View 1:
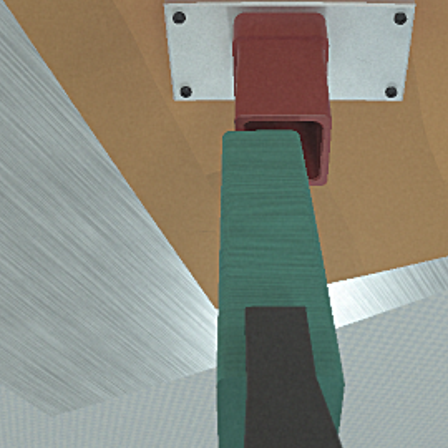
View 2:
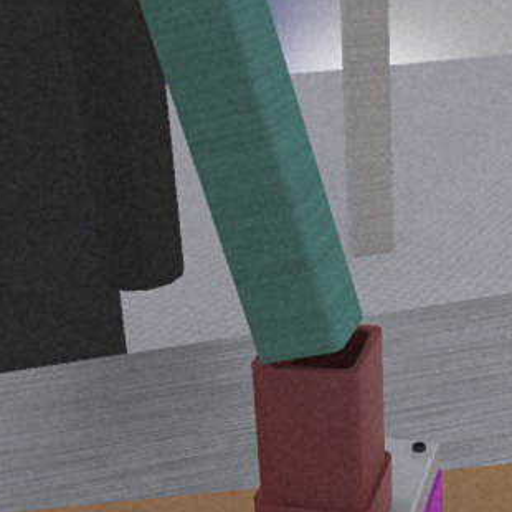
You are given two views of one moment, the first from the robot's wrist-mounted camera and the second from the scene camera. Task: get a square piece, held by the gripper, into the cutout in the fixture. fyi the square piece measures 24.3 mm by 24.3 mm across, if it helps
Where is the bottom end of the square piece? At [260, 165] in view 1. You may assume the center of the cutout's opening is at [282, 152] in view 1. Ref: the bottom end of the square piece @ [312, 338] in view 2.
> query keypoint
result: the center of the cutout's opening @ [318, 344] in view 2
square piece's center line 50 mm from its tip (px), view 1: [267, 251]
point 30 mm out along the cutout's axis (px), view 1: [284, 219]
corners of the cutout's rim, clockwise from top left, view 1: [243, 122], [322, 122], [319, 180], [245, 180]
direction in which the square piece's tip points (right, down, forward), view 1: [0.00, -0.55, 0.84]
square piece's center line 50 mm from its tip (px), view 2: [258, 167]
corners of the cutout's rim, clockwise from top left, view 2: [289, 322], [371, 328], [349, 369], [262, 361]
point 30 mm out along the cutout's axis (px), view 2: [313, 246]
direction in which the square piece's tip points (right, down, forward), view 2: [0.26, 0.92, 0.28]
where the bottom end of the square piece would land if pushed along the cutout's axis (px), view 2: [313, 356]
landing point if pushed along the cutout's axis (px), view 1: [260, 154]
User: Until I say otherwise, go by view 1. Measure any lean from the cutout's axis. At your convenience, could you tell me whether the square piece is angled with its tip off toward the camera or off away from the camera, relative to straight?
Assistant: Away
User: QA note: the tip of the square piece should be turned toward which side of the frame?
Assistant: Right
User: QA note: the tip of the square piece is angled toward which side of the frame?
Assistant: Left
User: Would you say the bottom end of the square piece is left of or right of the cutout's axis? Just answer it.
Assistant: left
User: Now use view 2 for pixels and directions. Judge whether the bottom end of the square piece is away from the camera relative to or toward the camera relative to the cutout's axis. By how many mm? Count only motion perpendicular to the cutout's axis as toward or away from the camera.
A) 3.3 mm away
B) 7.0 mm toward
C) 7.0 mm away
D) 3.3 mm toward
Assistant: B
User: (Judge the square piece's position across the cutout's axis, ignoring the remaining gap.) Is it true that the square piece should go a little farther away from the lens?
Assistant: Yes
